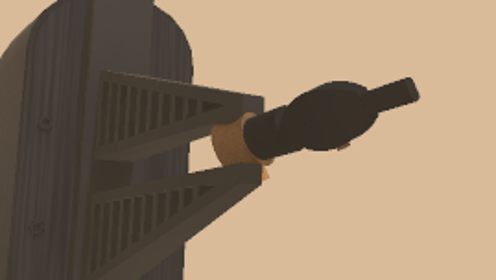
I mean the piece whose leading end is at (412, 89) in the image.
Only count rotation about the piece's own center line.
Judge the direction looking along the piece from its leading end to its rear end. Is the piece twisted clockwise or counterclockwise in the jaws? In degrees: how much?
Counterclockwise, 29°

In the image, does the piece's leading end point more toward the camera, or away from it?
Toward

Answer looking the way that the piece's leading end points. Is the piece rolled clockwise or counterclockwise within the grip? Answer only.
Clockwise
